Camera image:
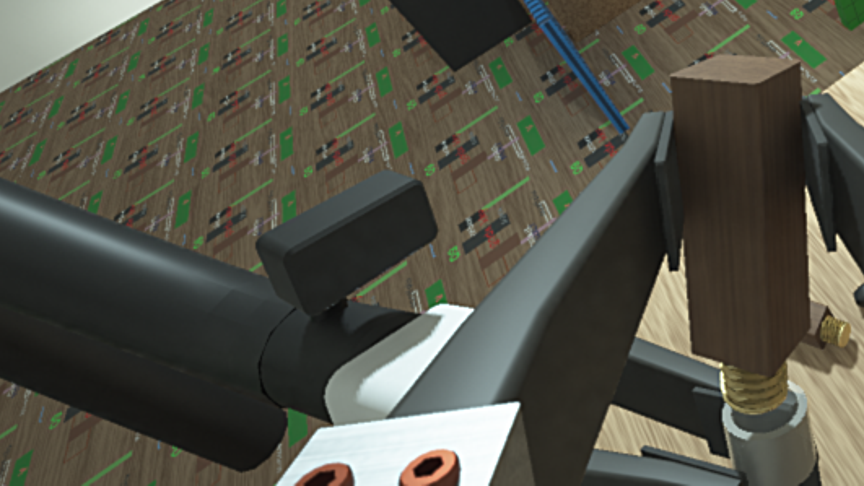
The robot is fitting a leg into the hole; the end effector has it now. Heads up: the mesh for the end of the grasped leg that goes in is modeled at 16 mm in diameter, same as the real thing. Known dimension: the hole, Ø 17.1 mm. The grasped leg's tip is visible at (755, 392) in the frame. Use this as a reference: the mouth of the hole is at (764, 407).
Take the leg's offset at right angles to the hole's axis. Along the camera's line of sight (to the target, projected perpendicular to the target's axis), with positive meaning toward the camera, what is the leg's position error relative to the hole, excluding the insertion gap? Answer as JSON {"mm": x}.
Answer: {"mm": 6.9}

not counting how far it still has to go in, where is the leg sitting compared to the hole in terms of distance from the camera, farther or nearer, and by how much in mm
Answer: nearer, 6.9 mm

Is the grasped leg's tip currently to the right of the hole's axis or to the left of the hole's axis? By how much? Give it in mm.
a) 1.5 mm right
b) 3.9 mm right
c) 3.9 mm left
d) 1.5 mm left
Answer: d

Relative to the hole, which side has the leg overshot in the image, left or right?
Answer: Left

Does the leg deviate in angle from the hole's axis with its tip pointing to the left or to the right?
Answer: Left
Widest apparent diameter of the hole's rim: 69 px
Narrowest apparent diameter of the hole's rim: 47 px
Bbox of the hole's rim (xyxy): [731, 384, 798, 433]
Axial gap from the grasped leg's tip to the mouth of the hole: 10.0 mm
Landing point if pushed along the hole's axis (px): (762, 428)
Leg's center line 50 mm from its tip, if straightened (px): (717, 199)
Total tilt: 7 degrees
